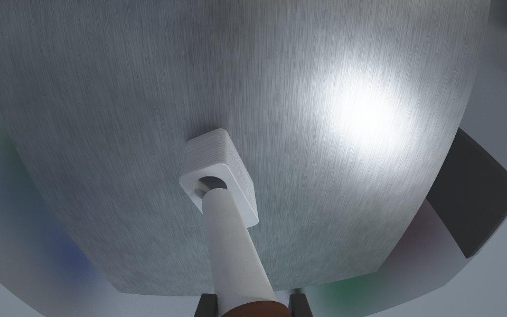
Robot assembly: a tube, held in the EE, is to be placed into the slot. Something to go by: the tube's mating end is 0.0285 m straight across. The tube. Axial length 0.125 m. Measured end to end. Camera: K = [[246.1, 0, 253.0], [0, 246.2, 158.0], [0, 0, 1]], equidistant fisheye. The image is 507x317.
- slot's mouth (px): (210, 189)
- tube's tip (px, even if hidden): (218, 202)
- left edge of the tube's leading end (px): (203, 203)
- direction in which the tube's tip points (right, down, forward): [-0.25, -0.31, 0.92]
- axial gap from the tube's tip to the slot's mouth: 14.5 mm
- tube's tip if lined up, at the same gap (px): (209, 201)
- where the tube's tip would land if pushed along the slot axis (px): (218, 191)

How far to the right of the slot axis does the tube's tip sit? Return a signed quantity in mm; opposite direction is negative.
7.2

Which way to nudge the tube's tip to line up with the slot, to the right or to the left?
left

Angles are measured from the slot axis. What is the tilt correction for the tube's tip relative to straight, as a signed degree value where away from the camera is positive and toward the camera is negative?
-18°

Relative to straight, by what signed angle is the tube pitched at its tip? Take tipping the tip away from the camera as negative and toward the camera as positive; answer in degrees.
-18°

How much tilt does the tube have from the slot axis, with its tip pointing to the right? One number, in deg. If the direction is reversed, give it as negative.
-7
